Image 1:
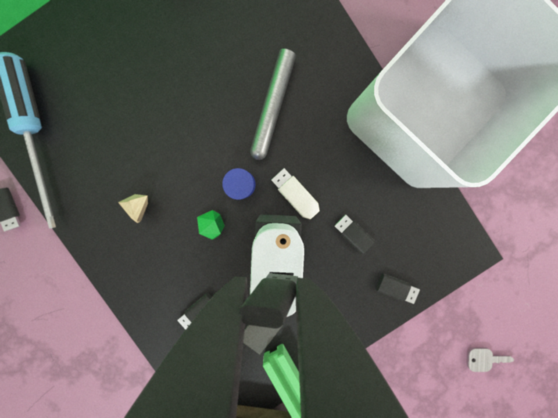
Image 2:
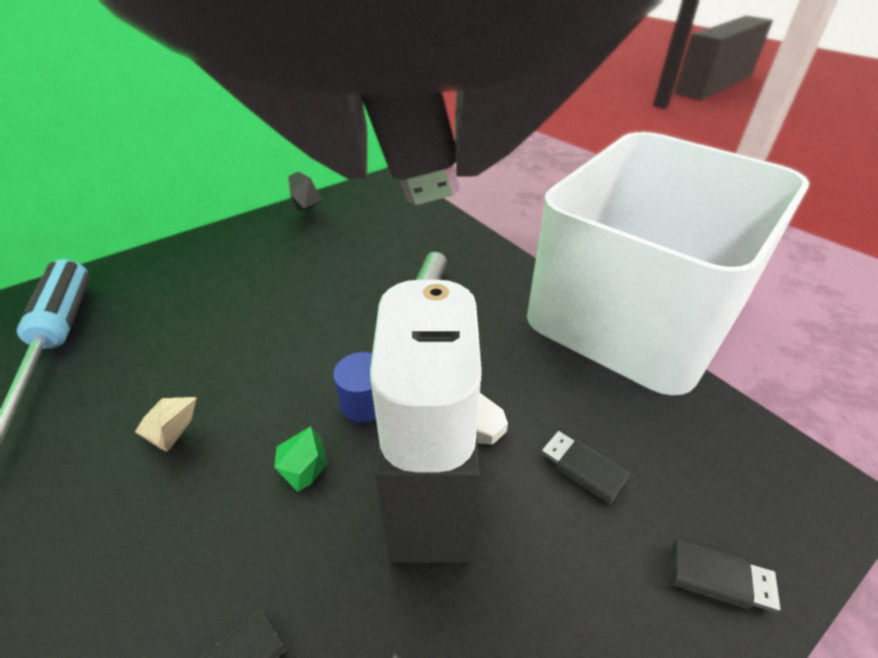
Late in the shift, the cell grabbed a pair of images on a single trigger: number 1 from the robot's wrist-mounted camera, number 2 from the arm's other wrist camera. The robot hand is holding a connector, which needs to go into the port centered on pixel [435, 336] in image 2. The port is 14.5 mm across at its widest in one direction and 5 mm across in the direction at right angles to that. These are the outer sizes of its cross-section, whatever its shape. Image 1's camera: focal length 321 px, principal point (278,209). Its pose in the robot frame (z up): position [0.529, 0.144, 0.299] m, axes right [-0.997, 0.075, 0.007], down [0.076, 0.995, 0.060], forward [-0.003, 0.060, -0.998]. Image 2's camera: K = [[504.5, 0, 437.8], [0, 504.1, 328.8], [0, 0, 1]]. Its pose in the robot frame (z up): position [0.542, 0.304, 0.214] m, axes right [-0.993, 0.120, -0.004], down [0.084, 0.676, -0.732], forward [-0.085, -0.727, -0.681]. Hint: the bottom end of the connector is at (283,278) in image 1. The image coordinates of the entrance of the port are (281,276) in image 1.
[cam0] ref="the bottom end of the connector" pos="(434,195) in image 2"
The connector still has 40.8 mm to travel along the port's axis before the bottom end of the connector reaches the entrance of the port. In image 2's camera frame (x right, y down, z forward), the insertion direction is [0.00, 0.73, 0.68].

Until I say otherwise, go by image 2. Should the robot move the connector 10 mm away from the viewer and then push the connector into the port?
Not yet. That move goes the wrong way. Swing the connector's rear end 14° to the right and 8° away from the viewer, pivoting on its tip. Move the connector 10 mm toward the viewer. Then push it straight in.
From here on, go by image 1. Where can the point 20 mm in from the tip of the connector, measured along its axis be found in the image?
(272,298)
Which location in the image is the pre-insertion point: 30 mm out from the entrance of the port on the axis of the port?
(282,292)
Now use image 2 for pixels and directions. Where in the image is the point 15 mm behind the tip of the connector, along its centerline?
(417,144)
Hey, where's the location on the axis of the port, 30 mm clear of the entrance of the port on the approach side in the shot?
(434,252)
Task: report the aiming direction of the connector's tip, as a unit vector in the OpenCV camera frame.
[0.25, 0.61, 0.75]
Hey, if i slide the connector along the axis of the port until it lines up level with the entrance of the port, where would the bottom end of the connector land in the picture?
(435,314)
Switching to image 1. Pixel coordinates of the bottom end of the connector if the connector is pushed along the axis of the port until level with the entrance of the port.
(281,260)
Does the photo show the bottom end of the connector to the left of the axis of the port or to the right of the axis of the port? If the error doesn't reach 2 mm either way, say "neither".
neither
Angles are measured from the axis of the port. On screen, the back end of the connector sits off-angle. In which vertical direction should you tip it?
Up
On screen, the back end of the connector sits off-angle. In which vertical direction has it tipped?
Down
